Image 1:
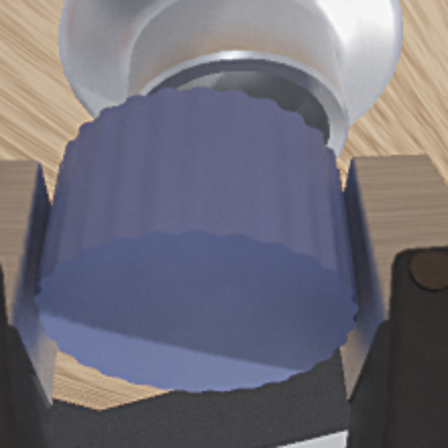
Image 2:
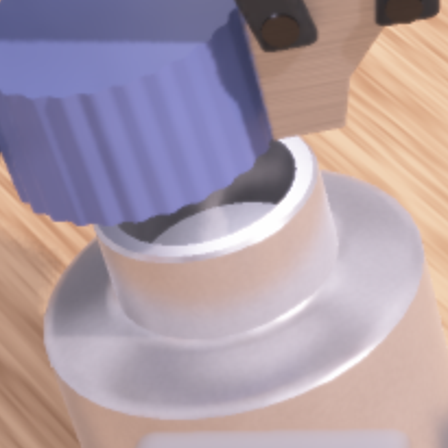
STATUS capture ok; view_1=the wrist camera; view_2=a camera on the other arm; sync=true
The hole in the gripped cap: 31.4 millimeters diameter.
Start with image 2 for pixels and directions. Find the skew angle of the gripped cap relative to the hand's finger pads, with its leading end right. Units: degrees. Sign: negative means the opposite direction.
2
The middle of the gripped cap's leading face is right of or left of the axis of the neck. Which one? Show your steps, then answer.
Leading end at [148, 141], neck at [203, 185]
Gap along the axis ≈ 8.6 mm
Pushed straight on, it lands at [164, 193]
Its miss has a component of 39.7 px left
Scale that way ≈ 7.7 px/mm
Offset = 39.7 / 7.7 = 5.2 mm
=> Left
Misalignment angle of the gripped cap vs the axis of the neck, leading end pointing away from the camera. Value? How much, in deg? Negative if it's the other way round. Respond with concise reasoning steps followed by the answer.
Leading end at [148, 141]
10 mm back along its center line: [125, 78]
If it were straight, that would be at [128, 79]
The difference has a component of 1.3 px farther from the camera
At about 4.16 px/mm, that's 1.3 / 4.16 = 0.3 mm
Its rear end leans asin(0.3 / 10) = 2° that way, so its leading end points closer to the camera
=> -2
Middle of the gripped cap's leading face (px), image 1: [199, 190]
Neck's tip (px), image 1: [237, 139]
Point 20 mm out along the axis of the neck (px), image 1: [245, 265]
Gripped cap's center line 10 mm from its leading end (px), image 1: [197, 255]
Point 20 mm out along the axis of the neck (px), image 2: [166, 62]
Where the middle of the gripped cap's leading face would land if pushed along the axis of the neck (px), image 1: [198, 140]
